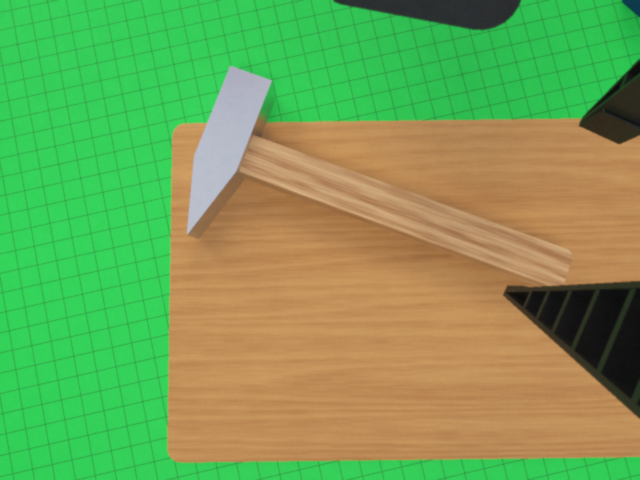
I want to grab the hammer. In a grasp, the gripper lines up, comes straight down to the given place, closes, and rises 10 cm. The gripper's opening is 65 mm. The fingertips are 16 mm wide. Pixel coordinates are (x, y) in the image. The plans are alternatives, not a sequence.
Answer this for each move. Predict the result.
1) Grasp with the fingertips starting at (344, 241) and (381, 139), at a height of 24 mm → The fingers miss it, and close on air.
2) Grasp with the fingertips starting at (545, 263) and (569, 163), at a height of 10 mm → A finger hits the hammer on the way in.
